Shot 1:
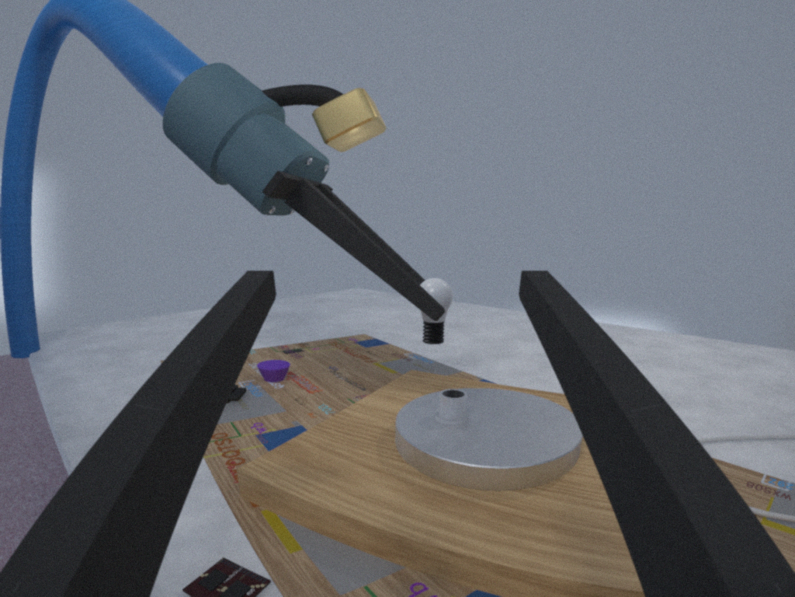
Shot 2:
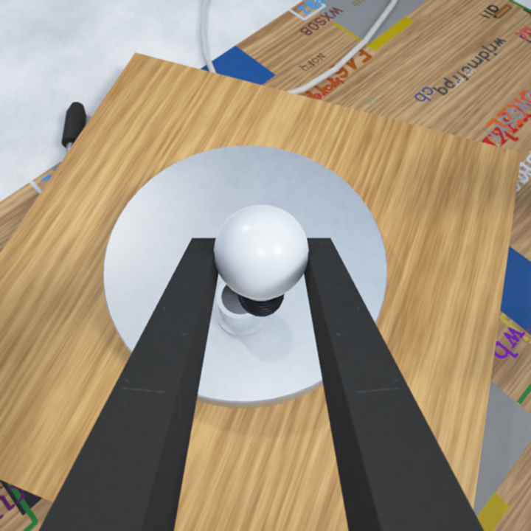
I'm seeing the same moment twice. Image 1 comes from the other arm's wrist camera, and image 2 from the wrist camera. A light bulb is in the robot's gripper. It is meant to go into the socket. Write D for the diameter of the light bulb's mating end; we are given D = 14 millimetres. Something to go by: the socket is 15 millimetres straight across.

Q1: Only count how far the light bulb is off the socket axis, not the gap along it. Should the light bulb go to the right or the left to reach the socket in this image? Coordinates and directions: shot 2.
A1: The left

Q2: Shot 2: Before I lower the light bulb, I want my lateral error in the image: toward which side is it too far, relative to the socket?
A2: The right.

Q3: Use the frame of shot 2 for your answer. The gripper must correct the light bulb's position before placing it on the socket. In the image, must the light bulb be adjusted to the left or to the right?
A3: To the left

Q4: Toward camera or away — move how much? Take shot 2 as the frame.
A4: 15 mm away from the camera.

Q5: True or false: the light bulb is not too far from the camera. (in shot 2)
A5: True

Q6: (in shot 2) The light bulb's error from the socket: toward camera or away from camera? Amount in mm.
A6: Toward camera, 15 mm.
